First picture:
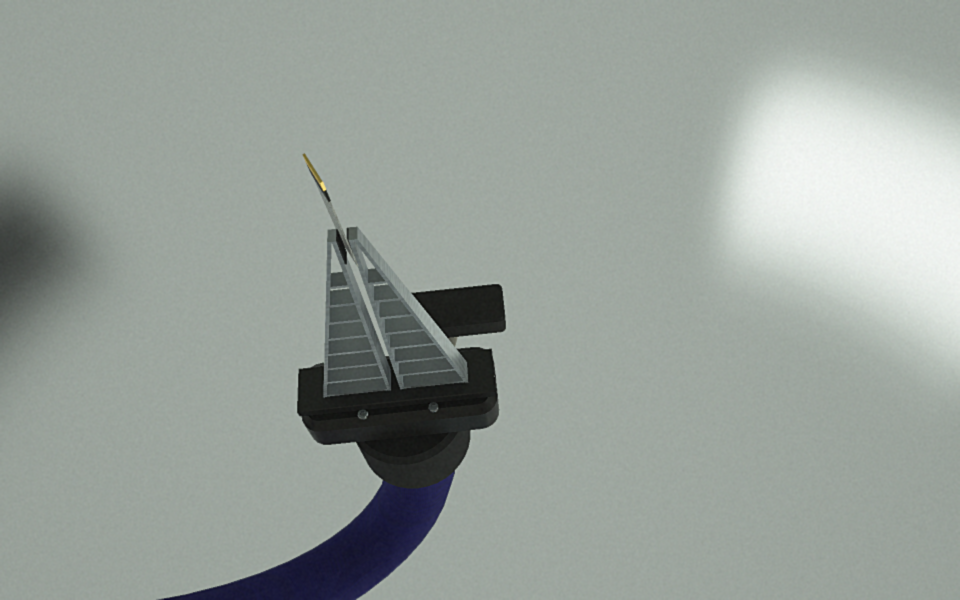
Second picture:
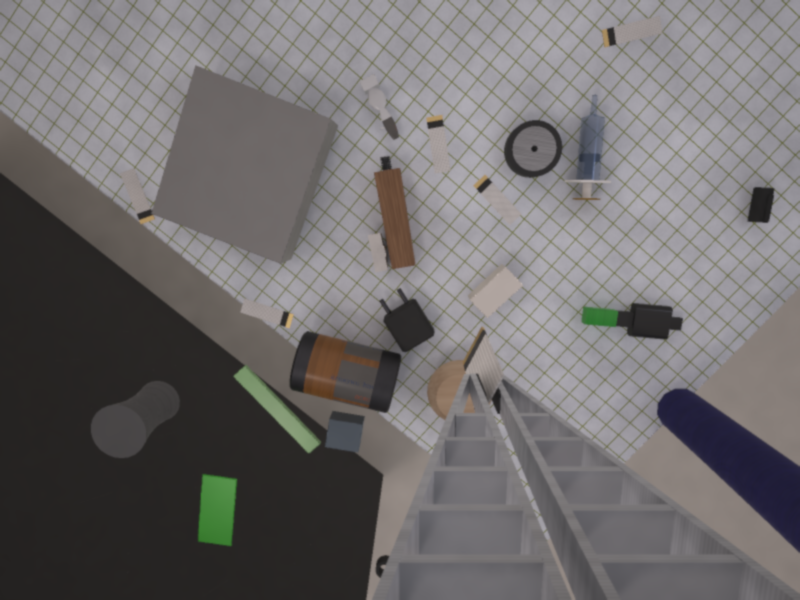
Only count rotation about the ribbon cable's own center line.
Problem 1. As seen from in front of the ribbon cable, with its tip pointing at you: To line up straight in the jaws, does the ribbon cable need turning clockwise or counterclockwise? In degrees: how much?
clockwise, 26°
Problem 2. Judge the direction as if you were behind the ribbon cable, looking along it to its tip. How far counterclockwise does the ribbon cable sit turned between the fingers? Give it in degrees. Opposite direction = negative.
-26
